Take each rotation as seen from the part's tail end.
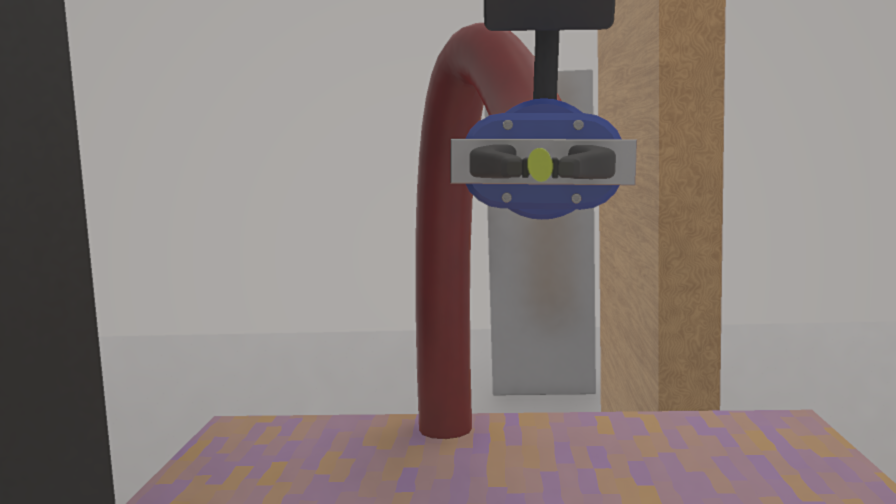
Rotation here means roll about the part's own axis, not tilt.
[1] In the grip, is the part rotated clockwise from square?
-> yes
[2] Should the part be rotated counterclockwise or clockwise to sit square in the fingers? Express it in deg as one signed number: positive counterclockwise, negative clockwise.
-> 10
